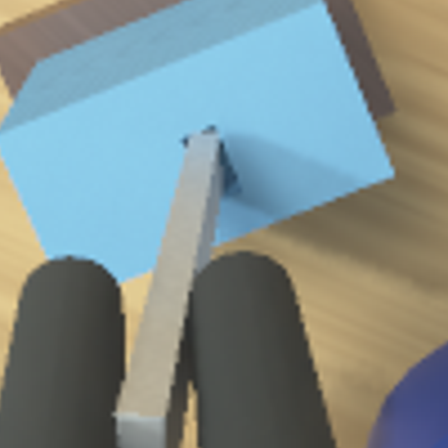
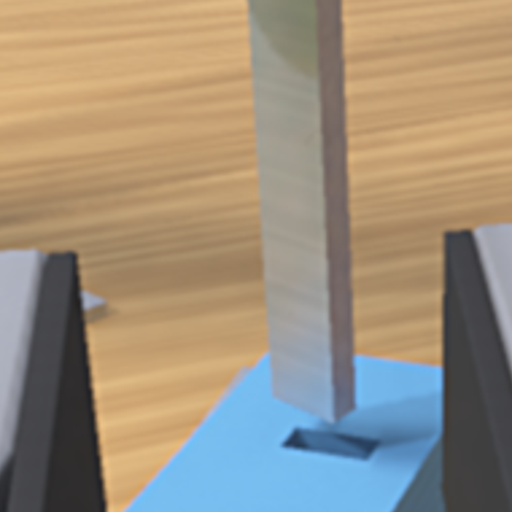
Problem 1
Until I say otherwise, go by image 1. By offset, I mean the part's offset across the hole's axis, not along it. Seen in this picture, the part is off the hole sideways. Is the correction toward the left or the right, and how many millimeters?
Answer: Toward the right, 0.7 mm
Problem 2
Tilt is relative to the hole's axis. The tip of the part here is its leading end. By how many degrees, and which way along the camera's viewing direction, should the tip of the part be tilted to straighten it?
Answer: 1.6° away from the camera
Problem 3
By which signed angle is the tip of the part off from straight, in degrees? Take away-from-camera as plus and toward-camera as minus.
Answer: -1.6°
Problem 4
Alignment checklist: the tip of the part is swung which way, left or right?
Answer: right
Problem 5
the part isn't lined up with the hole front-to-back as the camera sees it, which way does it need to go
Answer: back, away from the camera
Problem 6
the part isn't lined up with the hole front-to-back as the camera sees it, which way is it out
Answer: forward, toward the camera
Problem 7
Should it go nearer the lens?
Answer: No
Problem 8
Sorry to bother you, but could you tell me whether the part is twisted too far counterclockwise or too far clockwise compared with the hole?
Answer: Clockwise
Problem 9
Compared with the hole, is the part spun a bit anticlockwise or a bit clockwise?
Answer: clockwise
